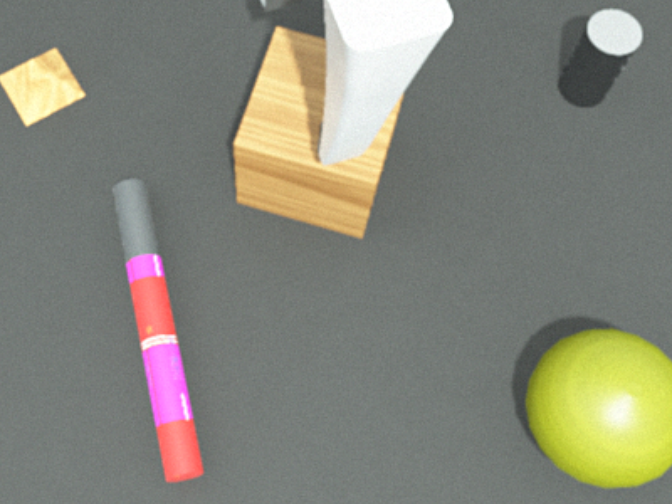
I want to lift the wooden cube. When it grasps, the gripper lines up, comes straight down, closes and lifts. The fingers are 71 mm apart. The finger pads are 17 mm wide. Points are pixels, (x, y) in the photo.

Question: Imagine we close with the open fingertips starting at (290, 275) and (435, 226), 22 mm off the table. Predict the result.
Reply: The fingers miss it, and close on air.
